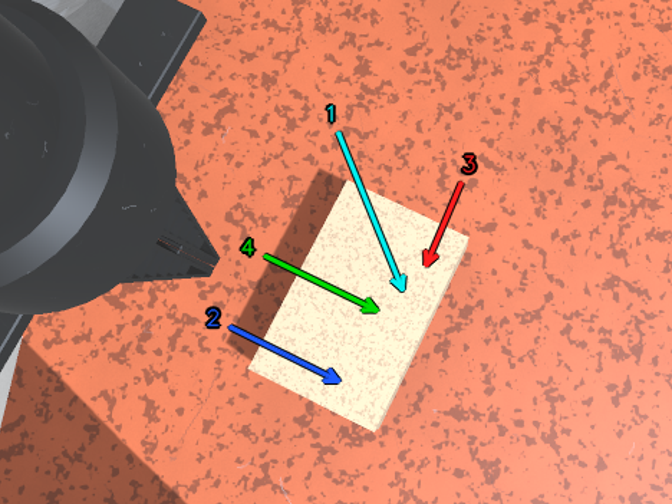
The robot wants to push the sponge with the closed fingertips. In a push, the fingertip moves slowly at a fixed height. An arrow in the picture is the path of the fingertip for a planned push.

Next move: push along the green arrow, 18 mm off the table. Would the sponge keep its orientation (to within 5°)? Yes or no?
Yes
